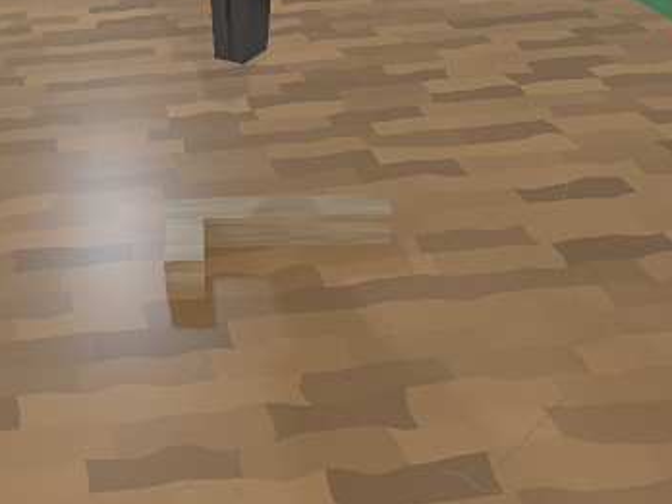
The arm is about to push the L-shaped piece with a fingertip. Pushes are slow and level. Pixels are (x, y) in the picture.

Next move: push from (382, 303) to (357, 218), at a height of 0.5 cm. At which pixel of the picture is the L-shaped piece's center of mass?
(255, 228)

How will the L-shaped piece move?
It slides, and turns counterclockwise by about 20° (seen from above).
